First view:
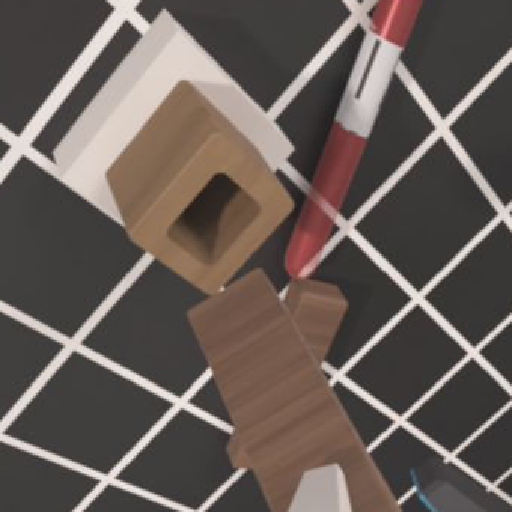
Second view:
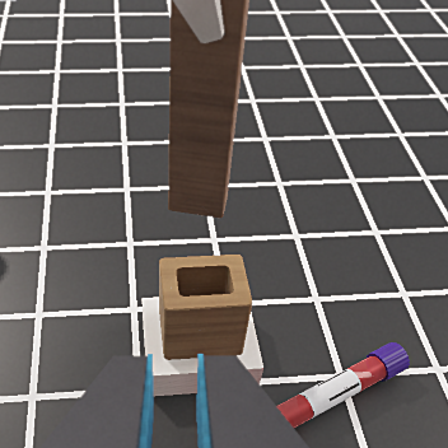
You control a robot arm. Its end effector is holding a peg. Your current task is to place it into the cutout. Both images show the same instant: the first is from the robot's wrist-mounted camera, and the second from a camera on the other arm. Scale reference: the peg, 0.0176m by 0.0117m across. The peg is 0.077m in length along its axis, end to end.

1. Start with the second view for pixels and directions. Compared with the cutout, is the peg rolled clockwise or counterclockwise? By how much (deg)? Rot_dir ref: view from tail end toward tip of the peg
clockwise, 17°

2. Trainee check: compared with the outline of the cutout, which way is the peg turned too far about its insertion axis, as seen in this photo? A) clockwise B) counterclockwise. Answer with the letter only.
A

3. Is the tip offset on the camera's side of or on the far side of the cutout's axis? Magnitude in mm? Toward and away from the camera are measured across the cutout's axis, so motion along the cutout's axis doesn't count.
far side, 1.7 mm

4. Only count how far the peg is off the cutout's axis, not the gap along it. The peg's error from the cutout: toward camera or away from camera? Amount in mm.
Away from camera, 1.7 mm.

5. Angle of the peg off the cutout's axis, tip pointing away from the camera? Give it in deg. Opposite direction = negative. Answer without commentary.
0

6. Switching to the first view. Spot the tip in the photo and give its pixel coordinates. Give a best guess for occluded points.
(236, 307)

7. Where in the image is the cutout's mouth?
(214, 221)

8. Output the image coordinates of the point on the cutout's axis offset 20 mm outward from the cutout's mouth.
(238, 265)

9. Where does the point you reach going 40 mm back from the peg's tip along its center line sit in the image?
(298, 432)

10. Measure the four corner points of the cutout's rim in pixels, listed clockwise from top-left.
(219, 168), (264, 208), (210, 269), (162, 234)

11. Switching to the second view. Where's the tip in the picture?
(198, 204)

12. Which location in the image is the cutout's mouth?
(204, 280)

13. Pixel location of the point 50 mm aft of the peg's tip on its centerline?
(207, 53)

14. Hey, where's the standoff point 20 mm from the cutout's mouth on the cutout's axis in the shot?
(208, 240)

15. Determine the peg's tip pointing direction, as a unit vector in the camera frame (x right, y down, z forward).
[-0.03, 0.64, 0.77]

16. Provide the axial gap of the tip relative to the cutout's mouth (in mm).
34.2 mm

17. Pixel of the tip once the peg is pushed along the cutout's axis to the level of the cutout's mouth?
(193, 276)

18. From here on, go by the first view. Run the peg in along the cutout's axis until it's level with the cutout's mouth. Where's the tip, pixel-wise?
(196, 227)

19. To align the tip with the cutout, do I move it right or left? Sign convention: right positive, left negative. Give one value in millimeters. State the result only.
+4.5

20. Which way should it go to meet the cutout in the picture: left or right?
Right
